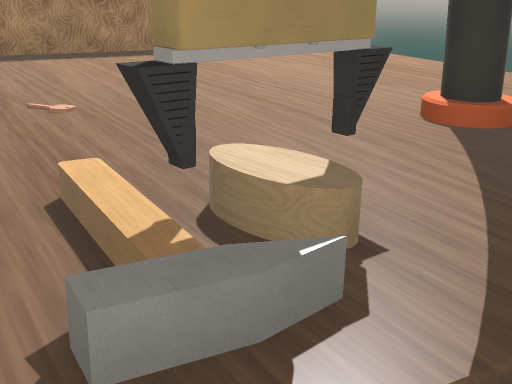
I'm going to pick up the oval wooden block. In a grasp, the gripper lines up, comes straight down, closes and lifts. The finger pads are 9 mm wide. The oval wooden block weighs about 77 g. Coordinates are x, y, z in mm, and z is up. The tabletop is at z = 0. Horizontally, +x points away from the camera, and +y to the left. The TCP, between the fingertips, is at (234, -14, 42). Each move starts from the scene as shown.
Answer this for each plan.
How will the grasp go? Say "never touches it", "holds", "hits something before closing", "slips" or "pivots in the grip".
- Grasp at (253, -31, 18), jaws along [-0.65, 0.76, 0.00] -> holds
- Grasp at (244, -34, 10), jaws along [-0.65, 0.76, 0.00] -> holds
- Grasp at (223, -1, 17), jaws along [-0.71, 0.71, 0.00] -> hits something before closing
